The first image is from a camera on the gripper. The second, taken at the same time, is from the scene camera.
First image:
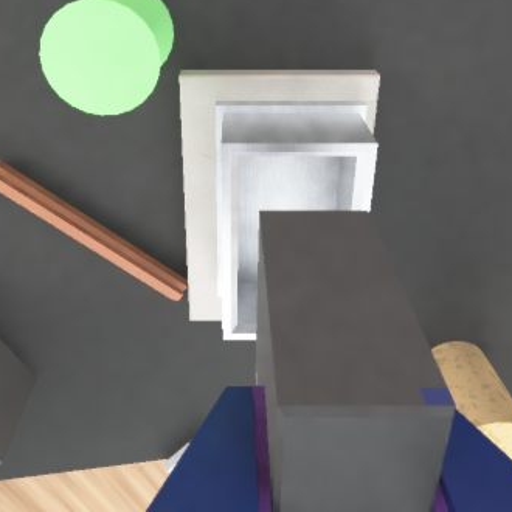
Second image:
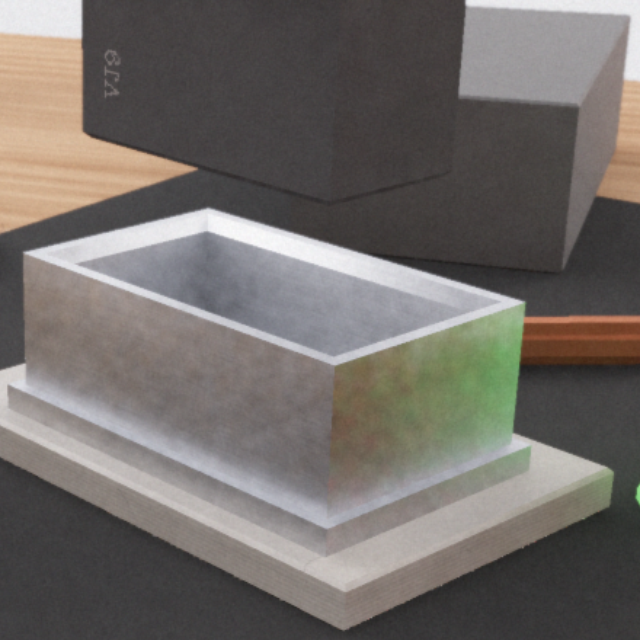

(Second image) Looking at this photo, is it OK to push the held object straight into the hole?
Yes. It's lined up and straight, so guide it straight in.

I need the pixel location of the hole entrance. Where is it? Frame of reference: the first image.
(293, 250)

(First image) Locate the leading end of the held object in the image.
(306, 296)

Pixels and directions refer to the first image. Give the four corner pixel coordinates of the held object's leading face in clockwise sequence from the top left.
(263, 211), (362, 211), (344, 368), (258, 369)

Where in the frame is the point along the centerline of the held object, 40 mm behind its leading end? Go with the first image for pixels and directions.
(337, 454)

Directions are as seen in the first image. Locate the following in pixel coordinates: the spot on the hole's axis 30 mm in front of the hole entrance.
(308, 333)

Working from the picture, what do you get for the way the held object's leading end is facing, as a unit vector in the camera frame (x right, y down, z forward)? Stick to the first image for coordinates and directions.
[0.00, -0.40, 0.92]

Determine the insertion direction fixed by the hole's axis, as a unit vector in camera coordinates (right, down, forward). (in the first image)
[0.00, -0.41, 0.91]

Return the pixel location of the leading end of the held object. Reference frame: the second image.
(259, 156)

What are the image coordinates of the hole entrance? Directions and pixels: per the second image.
(263, 276)

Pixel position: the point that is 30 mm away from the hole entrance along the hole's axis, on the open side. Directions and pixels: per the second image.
(271, 65)

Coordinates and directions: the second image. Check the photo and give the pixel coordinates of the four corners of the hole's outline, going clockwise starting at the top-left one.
(62, 253), (207, 218), (481, 301), (332, 349)

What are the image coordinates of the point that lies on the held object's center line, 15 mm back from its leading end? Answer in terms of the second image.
(263, 47)

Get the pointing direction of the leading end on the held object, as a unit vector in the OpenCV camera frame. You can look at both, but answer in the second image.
[0.00, 0.92, 0.40]

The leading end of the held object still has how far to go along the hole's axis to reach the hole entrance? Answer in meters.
0.0175 m

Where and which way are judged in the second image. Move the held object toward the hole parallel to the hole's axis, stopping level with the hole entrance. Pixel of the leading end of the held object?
(254, 277)

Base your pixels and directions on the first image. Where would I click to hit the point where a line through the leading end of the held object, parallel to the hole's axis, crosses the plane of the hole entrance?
(298, 251)

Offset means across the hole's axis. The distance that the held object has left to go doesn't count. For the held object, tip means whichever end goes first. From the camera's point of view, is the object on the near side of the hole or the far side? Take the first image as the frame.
The far side.

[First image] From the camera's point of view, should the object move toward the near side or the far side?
Toward the near side.
